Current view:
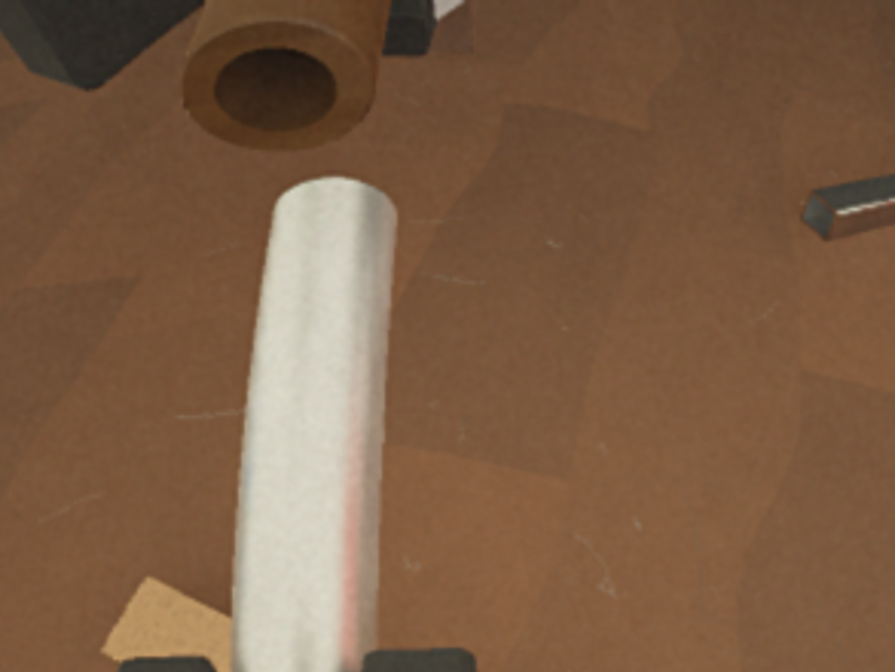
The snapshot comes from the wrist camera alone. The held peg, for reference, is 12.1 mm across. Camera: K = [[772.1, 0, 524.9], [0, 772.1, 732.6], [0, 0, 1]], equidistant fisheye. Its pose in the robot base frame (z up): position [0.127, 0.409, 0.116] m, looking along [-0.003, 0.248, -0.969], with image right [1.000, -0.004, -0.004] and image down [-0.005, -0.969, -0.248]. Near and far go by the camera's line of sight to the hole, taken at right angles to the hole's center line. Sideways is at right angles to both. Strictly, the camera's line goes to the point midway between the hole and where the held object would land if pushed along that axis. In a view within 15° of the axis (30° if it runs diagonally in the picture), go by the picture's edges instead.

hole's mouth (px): [275, 91]
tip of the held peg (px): [336, 206]
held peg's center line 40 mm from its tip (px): [305, 593]
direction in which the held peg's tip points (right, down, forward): [-0.01, -1.00, 0.02]
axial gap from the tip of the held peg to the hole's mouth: 12 mm
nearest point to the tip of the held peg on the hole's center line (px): [256, 171]
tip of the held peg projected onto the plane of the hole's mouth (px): [348, 127]
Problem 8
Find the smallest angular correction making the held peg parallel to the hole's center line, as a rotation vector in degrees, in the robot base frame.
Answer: [0, 0, 0]
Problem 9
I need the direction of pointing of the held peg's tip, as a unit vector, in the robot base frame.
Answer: [0.00, 0.97, 0.23]
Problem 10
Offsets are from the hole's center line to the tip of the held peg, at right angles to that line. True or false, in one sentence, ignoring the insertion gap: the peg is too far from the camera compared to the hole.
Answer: True, it is too far from the camera.
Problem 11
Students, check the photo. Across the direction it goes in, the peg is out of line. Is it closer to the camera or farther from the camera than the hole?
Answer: Farther
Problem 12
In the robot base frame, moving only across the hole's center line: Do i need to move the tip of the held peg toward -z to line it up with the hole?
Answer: no
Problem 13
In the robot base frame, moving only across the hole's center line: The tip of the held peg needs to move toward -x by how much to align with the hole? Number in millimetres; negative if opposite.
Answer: 6
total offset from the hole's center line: 9 mm
